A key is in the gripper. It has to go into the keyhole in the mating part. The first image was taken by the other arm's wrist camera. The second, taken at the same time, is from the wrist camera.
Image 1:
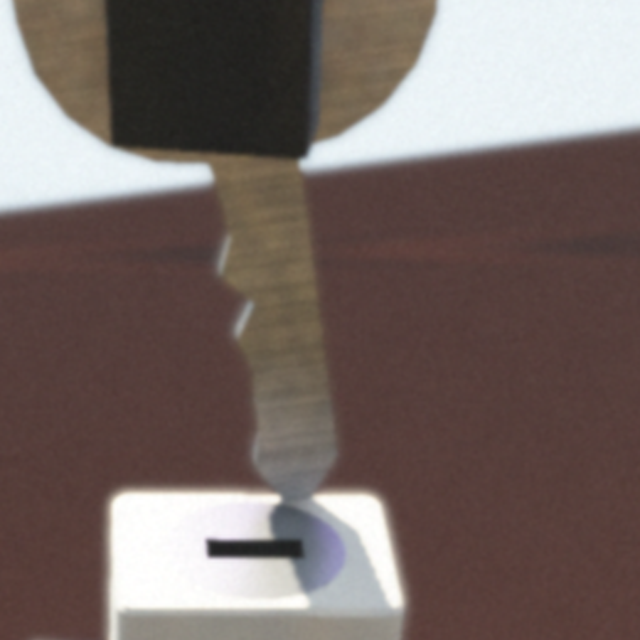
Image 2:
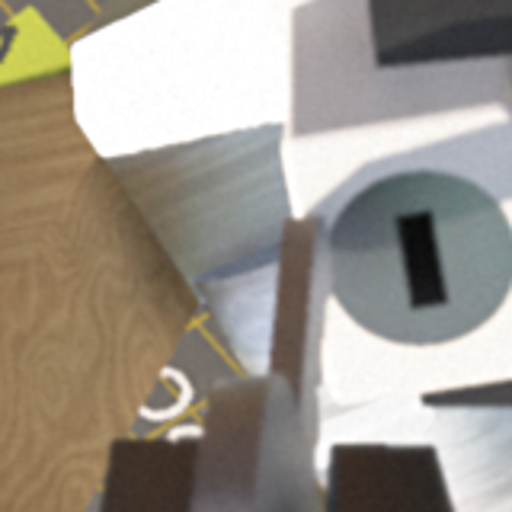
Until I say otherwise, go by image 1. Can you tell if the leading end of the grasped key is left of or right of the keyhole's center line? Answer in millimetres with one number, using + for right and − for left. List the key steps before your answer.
Tip at (296, 493), keyhole at (254, 549)
Gap along the axis ≈ 0.4 mm
Pushed straight in, it lands at (296, 498)
Its miss has a component of 38.3 px right
Scale that way ≈ 14.66 px/mm
Offset = 38.3 / 14.66 = 2.6 mm
So: 2.6
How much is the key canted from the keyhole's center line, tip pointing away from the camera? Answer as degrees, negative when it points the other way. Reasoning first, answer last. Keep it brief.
If it were straight, the key would be seen about 59° from end-on
It's seen about 63° from end-on
Its rear end leans 63 - 59 = 4° farther from the camera, so its tip points closer to the camera
So: -4
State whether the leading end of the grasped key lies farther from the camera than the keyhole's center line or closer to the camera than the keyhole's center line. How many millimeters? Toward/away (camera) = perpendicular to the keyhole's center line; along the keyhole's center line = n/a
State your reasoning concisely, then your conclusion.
Image 1: tip at (296, 493), keyhole at (254, 549)
Image 2: tip at (311, 230), keyhole at (421, 259)
Let g be the gap along the axis, d the offset away from image 1's camera, and s the offset to the right in image 1
s ≈ 2.6 mm
In image 1 it looks 4.0 mm out along the axis: 0.84 g + 0.54 d - 0.01 s = 4.0
In image 2 it looks -6.7 mm across the axis (right is positive): -1.0 d + 0.05 s = -6.7
Solving: g = 0.4 mm, d = 6.8 mm
So: Farther, 6.8 mm
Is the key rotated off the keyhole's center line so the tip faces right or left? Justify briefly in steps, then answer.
Tip at (296, 493)
20 mm back along its center line: (259, 222)
If it were straight, that would be at (317, 229)
The difference has a component of 58.4 px left
At about 15.44 px/mm, that's 58.4 / 15.44 = 3.8 mm
Its rear end leans asin(3.8 / 20) = 11° that way, so its tip points right
So: Right
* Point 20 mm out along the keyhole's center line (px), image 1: (272, 278)
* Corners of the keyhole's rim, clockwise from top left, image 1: (204, 539), (301, 539), (305, 559), (206, 558)
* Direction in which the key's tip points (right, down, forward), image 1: [0.15, 0.87, 0.47]
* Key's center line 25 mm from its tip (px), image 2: (287, 487)
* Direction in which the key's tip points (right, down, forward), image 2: [0.08, -0.57, 0.82]
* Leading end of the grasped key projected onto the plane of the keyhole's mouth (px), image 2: (310, 228)
